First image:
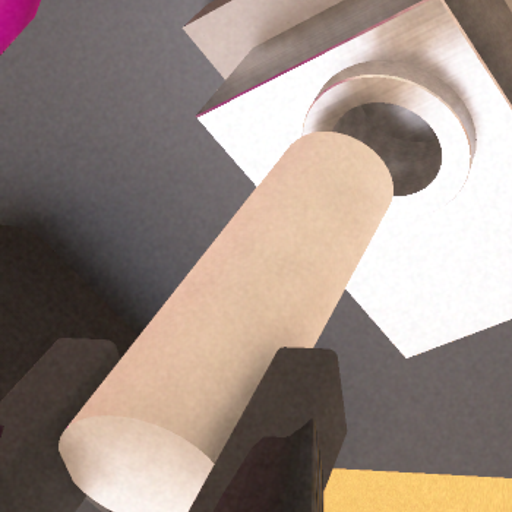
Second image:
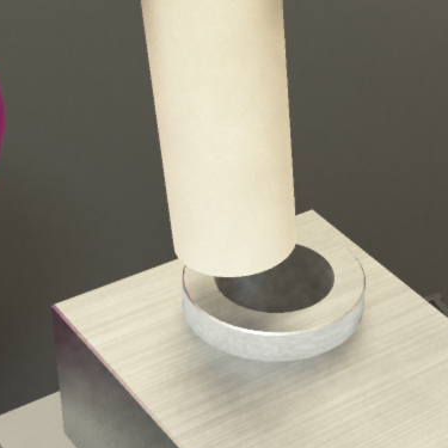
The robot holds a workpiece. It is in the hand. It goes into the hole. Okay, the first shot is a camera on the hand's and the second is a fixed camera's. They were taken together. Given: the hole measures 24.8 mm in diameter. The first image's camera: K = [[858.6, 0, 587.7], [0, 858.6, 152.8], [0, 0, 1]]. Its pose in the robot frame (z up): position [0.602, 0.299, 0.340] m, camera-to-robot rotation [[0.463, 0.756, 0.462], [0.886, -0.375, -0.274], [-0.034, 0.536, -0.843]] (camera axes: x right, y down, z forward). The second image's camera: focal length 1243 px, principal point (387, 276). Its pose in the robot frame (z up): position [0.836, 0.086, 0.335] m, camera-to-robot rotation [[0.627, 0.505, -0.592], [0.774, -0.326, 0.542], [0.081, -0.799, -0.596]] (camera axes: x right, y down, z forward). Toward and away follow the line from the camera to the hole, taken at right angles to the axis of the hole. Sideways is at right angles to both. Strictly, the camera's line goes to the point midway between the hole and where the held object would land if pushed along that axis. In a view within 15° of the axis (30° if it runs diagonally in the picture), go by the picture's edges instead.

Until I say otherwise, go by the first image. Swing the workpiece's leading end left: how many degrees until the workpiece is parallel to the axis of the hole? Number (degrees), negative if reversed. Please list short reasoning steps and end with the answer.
Leading end at (337, 180)
50 mm back along its center line: (226, 350)
If it were straight, that would be at (251, 352)
The difference has a component of 24.8 px left
At about 6.34 px/mm, that's 24.8 / 6.34 = 3.9 mm
Its tail end leans asin(3.9 / 50) = 4° that way, so its leading end points right
=> 4
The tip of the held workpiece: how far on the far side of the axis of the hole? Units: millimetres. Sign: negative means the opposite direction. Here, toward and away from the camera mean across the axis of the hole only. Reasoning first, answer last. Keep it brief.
The first image: leading end at (337, 180), hole at (386, 151)
The second image: leading end at (235, 239), hole at (274, 275)
Let g be the gap along the axis, d the offset away from the first image's camera, and s the offset to the right in the first image
s ≈ -6.8 mm
In the first image it looks 9.7 mm out along the axis: 0.58 g + 0.81 d + 0.02 s = 9.7
In the second image it looks 6.8 mm out along the axis: 0.8 g - 0.57 d - 0.2 s = 6.8
Solving: g = 10.2 mm, d = 4.8 mm
=> 4.8
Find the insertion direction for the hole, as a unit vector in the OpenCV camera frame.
[0.03, -0.54, 0.84]
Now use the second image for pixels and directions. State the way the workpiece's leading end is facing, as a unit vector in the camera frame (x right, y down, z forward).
[0.00, 0.79, 0.61]
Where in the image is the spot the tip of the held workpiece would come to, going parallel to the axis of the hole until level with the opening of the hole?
(235, 280)
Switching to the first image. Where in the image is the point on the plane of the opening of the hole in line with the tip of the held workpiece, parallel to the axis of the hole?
(350, 154)
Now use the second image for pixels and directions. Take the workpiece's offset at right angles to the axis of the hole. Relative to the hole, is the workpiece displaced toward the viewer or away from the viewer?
Toward the viewer
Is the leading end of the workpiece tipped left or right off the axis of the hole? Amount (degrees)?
right, 5°
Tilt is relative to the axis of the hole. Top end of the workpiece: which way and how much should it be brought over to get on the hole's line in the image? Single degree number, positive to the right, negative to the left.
5°
